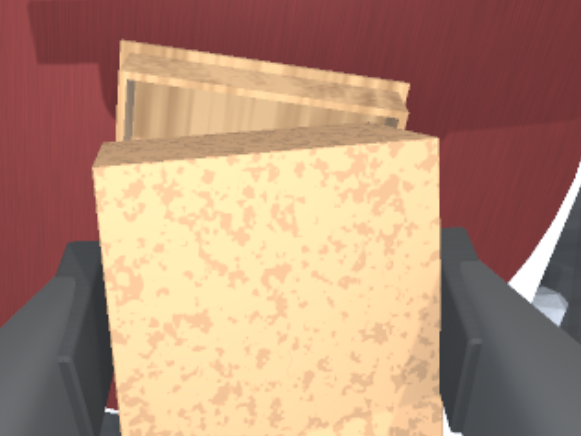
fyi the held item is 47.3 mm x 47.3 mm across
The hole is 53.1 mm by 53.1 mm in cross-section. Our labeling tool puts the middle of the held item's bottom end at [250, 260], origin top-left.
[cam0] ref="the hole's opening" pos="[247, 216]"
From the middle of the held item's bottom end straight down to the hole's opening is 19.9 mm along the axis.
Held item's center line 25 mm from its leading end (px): [279, 308]
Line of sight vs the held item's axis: 19 degrees
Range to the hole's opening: 13.9 cm
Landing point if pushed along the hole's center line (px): [252, 205]

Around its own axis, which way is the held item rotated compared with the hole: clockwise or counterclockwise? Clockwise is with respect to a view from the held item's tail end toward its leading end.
Counterclockwise

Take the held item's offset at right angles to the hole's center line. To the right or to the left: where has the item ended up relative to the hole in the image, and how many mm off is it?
To the right, 1 mm

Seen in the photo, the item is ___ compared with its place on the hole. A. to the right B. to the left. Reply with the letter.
A

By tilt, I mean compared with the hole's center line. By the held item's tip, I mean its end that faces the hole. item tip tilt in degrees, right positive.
-10

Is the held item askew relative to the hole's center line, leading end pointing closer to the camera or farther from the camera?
Farther

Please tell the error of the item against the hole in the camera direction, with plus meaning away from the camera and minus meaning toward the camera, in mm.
-3 mm

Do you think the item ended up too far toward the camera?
Yes
